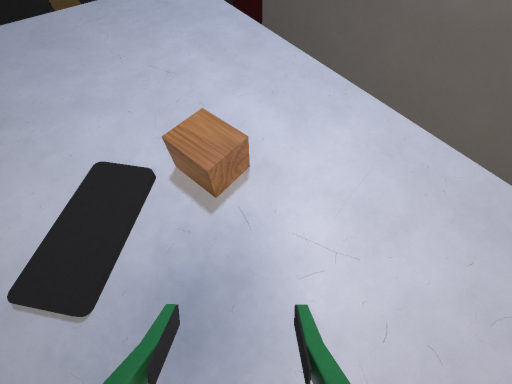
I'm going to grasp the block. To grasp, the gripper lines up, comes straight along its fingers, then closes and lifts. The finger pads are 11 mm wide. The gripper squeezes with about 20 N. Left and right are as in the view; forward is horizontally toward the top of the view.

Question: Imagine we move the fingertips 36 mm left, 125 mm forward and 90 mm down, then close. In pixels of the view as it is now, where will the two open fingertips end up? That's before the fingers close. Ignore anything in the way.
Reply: (189, 190) and (240, 190)

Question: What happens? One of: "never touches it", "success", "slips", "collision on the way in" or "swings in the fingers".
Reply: slips

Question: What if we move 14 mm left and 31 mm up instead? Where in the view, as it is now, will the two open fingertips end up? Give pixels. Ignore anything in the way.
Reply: (118, 307) and (268, 307)

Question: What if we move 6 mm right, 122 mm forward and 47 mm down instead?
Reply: (223, 169) and (283, 168)

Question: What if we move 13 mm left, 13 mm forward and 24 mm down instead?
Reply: (172, 293) and (265, 293)

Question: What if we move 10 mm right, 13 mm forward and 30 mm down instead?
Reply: (212, 293) and (301, 293)

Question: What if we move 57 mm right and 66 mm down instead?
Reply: (285, 321) and (362, 321)

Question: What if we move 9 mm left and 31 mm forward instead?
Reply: (171, 251) and (272, 251)

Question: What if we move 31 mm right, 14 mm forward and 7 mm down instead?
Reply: (246, 284) and (349, 285)
